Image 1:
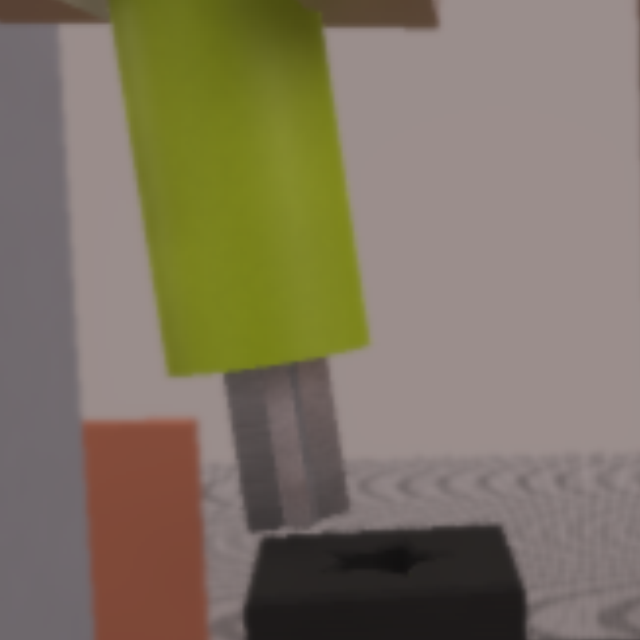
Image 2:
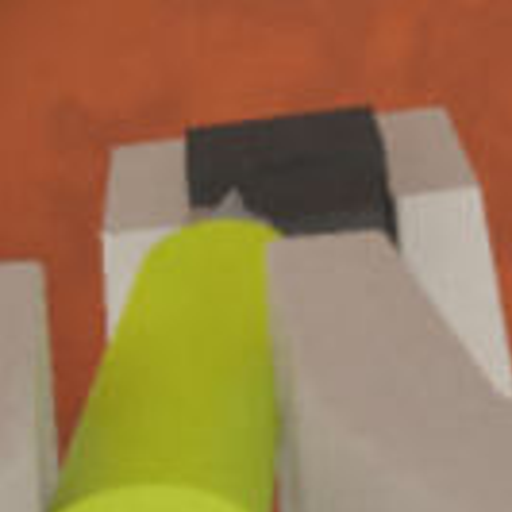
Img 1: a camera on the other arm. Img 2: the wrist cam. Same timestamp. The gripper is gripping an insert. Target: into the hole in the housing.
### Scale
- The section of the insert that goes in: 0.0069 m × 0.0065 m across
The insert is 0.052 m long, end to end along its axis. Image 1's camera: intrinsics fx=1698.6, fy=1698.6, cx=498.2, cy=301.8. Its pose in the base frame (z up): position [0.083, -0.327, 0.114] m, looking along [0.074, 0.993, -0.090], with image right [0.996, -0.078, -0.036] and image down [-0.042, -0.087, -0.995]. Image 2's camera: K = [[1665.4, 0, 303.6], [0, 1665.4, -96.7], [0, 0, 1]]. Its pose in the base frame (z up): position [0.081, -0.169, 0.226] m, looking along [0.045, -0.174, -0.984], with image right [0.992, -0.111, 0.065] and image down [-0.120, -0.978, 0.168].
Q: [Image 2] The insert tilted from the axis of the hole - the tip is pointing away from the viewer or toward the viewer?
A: away
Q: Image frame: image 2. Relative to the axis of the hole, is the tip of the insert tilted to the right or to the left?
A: right
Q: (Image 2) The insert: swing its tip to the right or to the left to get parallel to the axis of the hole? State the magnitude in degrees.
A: left, 6.0°
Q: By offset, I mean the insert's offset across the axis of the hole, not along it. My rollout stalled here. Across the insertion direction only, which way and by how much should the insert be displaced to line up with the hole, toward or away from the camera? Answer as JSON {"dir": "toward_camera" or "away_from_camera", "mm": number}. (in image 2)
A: {"dir": "away_from_camera", "mm": 7.8}
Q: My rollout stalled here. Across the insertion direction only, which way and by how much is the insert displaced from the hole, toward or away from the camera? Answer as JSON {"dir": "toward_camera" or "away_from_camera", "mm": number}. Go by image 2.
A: {"dir": "toward_camera", "mm": 7.8}
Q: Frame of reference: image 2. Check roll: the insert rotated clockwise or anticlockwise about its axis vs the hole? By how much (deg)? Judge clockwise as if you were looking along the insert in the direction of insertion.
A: anticlockwise, 2.9°
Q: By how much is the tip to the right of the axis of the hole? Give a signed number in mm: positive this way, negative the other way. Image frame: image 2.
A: -5.6
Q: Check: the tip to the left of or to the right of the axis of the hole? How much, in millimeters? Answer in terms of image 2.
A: left, 5.6 mm
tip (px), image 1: (294, 520)
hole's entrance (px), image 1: (383, 557)
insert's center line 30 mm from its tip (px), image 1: (222, 52)
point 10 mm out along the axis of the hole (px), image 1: (376, 391)
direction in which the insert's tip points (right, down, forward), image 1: [0.14, 0.99, 0.08]
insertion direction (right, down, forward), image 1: [0.04, 0.99, 0.10]
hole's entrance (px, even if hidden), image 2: (304, 300)
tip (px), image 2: (229, 226)
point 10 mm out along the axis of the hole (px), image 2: (312, 352)
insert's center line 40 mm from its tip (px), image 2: (172, 456)
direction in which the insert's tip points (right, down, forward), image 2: [0.04, -0.16, 0.99]
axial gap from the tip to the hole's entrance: 0.7 mm
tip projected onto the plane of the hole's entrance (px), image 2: (229, 223)
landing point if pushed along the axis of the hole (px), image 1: (295, 531)
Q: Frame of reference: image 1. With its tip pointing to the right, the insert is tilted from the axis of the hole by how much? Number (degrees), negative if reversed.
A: +5.9
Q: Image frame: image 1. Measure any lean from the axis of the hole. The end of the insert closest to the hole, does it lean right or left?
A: It leans right.
